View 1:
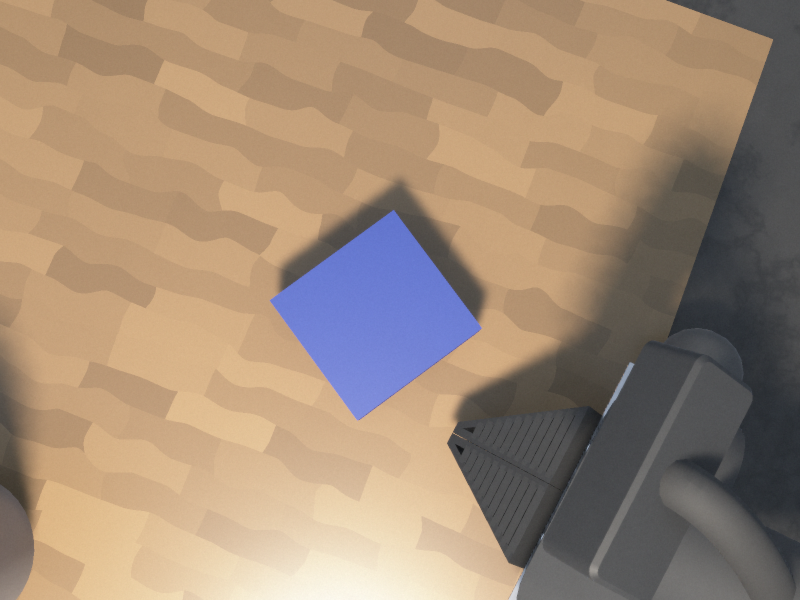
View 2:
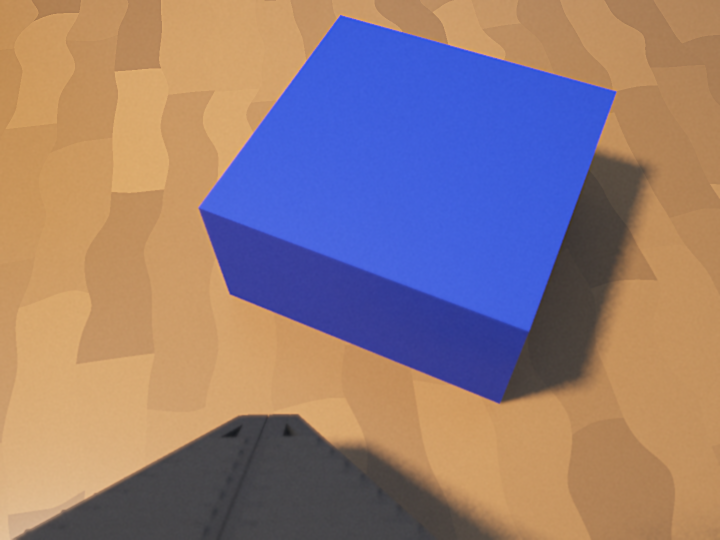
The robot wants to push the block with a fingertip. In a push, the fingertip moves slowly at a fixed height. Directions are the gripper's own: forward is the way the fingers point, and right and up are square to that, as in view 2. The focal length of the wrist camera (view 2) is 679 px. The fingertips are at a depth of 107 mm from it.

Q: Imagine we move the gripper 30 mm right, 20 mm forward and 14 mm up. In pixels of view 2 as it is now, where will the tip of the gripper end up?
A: (449, 312)

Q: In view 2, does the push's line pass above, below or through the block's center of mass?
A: Below it

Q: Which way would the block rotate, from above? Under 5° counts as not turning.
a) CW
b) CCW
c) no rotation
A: b

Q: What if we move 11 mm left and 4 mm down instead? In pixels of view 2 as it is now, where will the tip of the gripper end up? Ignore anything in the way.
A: (205, 474)

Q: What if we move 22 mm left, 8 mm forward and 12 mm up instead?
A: (139, 364)

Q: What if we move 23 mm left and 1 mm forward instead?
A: (128, 454)
